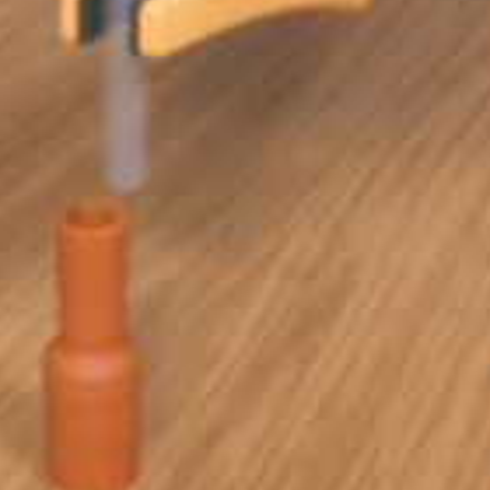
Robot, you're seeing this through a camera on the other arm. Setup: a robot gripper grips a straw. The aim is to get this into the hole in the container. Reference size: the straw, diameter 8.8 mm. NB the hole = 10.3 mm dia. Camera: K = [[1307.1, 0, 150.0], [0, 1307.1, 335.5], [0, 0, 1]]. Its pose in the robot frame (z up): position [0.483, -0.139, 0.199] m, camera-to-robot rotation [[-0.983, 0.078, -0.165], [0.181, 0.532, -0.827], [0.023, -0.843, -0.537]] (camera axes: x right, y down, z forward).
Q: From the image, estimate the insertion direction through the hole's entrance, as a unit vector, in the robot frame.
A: [0.00, 0.00, -1.00]
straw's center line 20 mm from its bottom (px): (126, 85)
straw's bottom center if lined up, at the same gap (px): (91, 152)

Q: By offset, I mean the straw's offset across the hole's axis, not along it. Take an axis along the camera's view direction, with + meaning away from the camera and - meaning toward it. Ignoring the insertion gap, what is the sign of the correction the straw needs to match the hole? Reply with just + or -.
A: +

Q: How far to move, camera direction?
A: 12.8 mm away from the camera.

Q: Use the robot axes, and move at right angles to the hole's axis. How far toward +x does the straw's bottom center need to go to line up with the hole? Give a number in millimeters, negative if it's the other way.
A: 4.8
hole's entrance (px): (91, 216)

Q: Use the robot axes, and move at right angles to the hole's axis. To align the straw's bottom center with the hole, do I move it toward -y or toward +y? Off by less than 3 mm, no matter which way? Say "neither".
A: -y
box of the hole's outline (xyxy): [67, 205, 115, 227]
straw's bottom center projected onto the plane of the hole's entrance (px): (123, 244)
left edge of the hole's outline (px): (67, 215)
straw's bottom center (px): (124, 179)
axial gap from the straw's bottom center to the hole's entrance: 15.0 mm
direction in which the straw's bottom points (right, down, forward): [-0.02, 0.84, 0.54]
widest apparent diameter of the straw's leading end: 43 px
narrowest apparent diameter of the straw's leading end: 19 px

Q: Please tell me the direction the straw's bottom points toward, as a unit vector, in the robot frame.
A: [0.00, 0.00, -1.00]
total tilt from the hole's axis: 0.0 deg
